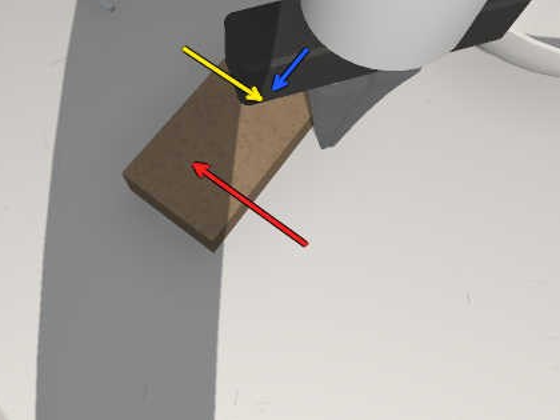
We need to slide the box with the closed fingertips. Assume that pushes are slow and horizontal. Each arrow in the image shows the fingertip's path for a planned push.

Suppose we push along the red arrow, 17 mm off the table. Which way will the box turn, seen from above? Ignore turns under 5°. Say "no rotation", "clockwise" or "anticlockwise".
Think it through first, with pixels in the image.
The push goes from (305, 244) to (195, 164).
In the image, it goes mostly left.
The center of mass is at (233, 135).
The push's line passes below the center of mass.
Pushing left, below the center of mass, turns it clockwise.
Answer: clockwise
